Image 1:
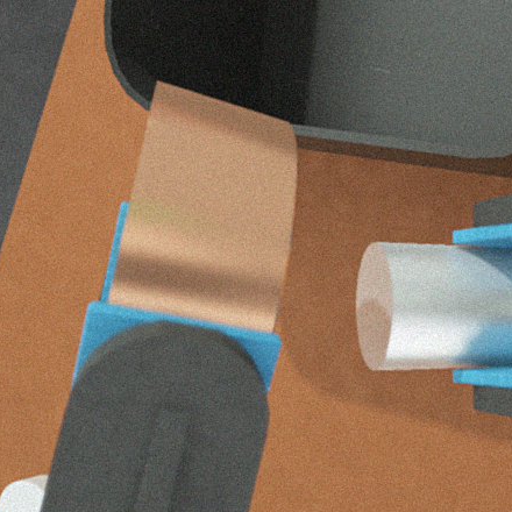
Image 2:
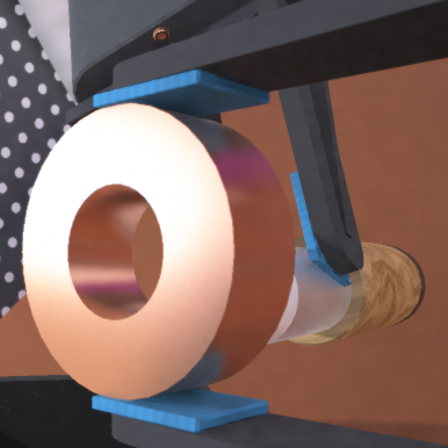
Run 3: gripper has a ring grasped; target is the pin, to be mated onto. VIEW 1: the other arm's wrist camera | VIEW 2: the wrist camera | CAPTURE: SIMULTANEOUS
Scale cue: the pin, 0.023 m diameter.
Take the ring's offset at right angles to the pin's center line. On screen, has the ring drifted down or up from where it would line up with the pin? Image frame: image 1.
Up

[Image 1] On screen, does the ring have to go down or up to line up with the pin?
Down

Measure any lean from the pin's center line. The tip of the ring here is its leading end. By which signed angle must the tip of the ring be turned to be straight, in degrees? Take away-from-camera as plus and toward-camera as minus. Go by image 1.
-3°

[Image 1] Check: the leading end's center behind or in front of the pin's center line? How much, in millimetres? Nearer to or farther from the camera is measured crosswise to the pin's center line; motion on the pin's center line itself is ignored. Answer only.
in front, 10.0 mm

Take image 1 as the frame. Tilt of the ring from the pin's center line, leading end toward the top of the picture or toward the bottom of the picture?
down

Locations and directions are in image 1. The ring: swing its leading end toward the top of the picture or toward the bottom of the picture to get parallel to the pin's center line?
up
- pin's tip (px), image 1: (373, 306)
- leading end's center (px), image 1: (245, 293)
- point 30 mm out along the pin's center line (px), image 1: (195, 305)
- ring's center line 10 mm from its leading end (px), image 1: (177, 279)
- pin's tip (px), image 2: (247, 294)
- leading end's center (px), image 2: (176, 252)
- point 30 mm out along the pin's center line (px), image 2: (183, 299)
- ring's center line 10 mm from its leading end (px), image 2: (142, 252)
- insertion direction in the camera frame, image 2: [0.58, 0.02, 0.82]
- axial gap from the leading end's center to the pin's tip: 23.2 mm
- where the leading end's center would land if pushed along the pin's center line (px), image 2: (226, 255)
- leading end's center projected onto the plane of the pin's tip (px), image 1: (390, 294)

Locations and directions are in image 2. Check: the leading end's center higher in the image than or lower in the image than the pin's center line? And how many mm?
higher, 8.9 mm

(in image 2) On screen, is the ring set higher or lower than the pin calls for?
higher
